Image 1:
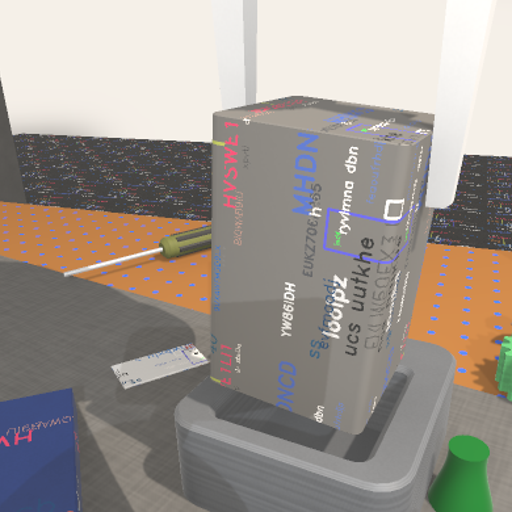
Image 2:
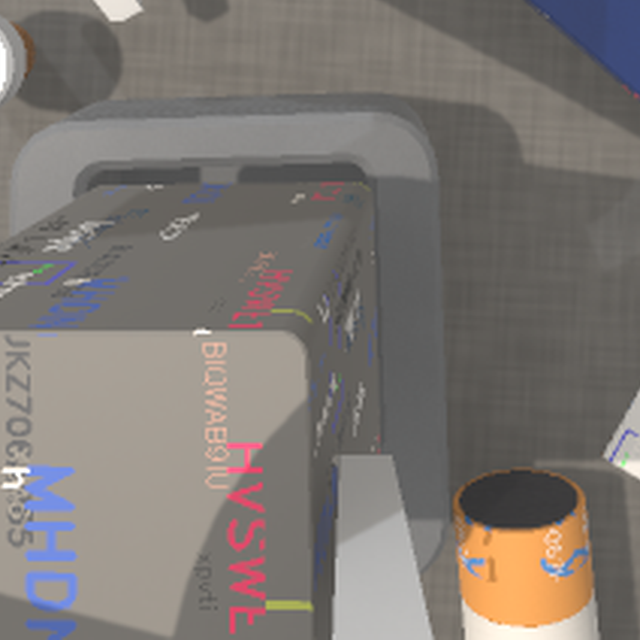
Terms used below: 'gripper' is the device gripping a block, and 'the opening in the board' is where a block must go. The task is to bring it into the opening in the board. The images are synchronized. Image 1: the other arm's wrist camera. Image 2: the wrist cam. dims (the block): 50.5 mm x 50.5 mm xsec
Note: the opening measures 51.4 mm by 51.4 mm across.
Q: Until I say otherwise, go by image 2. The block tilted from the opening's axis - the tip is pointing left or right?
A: Right
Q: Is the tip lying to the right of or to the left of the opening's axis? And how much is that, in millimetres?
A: Right, 1.8 mm
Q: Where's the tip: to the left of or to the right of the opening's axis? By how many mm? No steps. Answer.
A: Right, 1.8 mm
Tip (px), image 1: (312, 365)
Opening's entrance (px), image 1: (316, 389)
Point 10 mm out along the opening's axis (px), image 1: (316, 364)
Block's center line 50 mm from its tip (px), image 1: (328, 224)
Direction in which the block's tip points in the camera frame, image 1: [-0.07, 0.89, 0.46]
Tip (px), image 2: (232, 331)
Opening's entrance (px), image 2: (228, 312)
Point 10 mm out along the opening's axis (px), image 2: (221, 330)
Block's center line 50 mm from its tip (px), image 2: (152, 455)
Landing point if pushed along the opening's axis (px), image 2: (237, 315)
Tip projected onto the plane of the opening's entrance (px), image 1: (312, 387)
